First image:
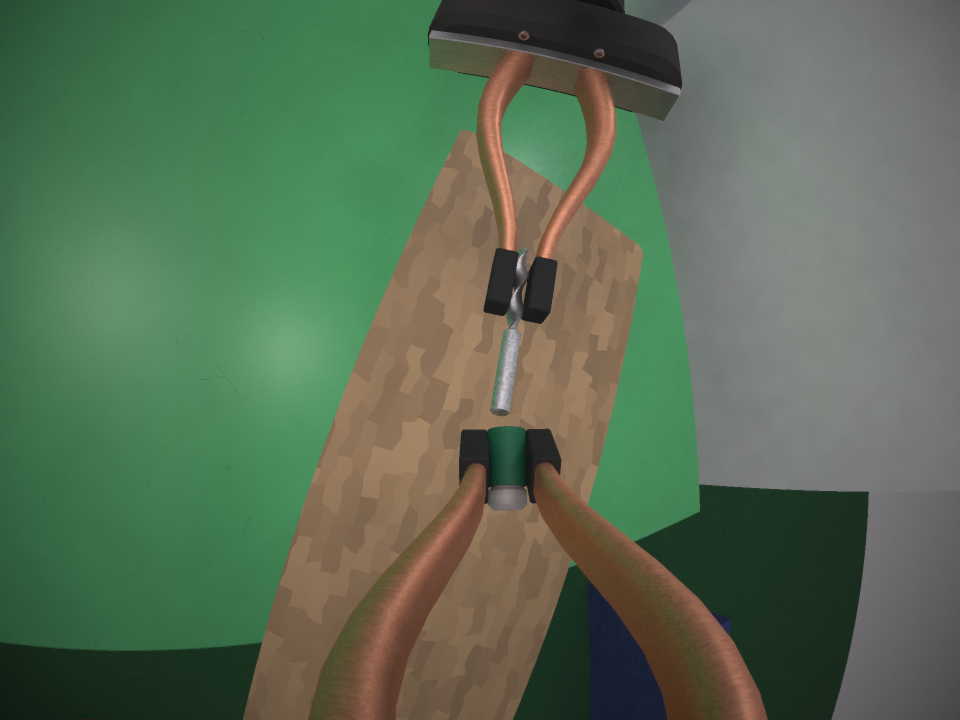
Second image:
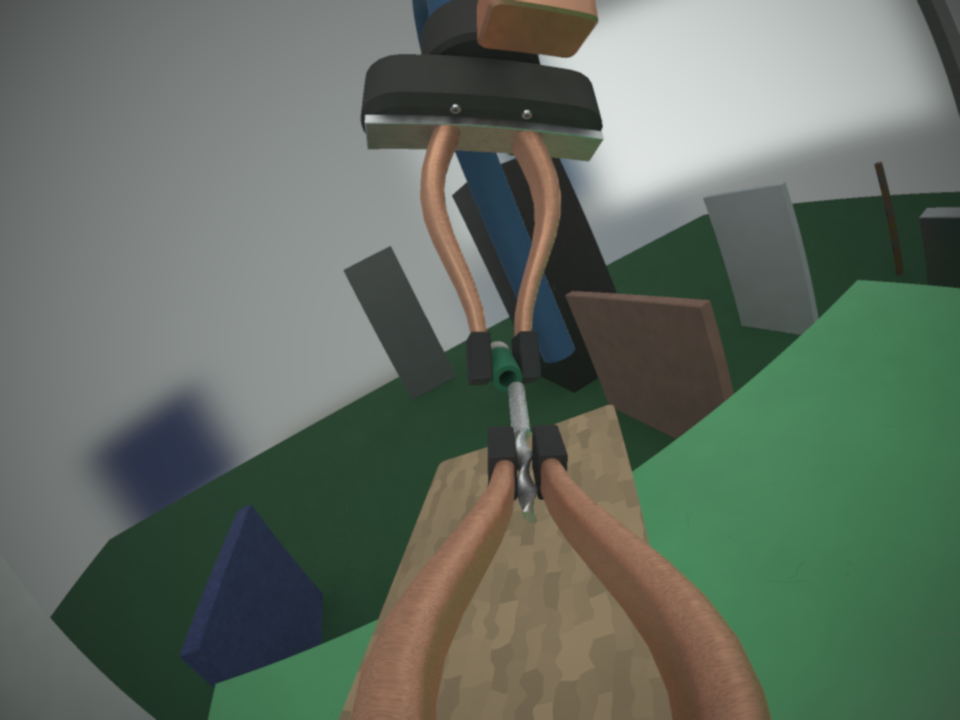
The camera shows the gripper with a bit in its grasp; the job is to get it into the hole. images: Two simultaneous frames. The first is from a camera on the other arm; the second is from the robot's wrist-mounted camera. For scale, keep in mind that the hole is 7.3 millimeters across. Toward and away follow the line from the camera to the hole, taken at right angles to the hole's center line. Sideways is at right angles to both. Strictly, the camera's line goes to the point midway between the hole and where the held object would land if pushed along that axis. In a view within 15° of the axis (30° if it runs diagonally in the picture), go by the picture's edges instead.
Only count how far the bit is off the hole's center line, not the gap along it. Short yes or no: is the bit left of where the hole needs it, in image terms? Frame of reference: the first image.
Yes
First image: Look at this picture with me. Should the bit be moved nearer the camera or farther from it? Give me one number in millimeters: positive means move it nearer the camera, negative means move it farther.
+0.8 mm
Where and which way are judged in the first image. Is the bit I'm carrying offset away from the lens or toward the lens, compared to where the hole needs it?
It's offset away from the lens.
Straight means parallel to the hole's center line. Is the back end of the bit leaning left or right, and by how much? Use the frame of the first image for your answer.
Right, 10°
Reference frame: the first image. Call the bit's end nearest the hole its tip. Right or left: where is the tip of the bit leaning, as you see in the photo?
left
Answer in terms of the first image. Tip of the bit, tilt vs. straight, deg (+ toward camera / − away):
3°
